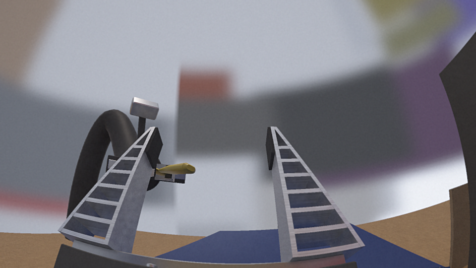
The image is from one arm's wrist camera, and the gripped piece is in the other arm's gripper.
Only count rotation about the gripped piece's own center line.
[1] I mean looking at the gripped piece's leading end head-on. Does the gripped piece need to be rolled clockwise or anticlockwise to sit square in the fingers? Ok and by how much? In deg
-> 18 degrees anticlockwise

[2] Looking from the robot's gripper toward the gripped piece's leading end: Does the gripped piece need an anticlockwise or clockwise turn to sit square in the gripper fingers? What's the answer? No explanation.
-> Clockwise

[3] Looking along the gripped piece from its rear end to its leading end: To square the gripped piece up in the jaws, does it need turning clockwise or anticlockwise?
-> Clockwise

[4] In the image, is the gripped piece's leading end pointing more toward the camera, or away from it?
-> Toward

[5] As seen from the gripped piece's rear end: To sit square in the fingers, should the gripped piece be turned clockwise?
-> Yes
